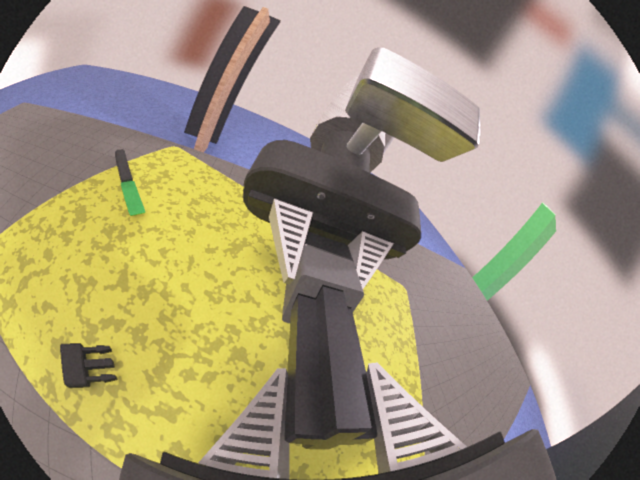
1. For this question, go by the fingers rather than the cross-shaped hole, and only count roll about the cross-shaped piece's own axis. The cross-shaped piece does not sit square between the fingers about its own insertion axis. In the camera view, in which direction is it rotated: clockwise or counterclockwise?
Clockwise
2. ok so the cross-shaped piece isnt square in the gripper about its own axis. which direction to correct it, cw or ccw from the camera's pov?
ccw
